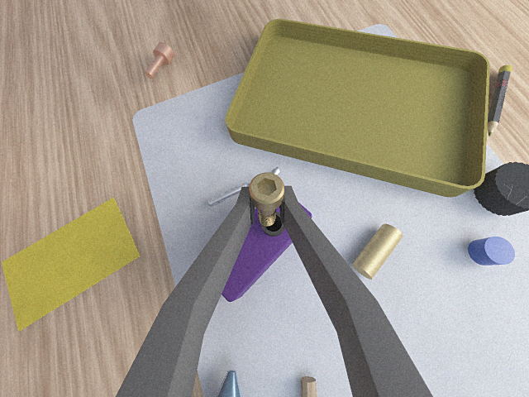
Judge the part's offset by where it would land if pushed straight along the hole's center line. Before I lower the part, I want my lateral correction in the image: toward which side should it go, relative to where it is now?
The right.
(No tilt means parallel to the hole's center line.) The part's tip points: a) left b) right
a
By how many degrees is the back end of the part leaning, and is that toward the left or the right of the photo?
3°, toward the right.
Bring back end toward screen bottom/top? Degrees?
Toward screen bottom, 6°
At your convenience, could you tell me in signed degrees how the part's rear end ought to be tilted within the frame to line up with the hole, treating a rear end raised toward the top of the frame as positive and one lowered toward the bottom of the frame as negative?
-6°
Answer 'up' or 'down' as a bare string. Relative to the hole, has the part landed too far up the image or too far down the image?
up
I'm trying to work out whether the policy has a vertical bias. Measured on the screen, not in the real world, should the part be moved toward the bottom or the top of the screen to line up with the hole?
Bottom
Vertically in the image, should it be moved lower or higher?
Lower
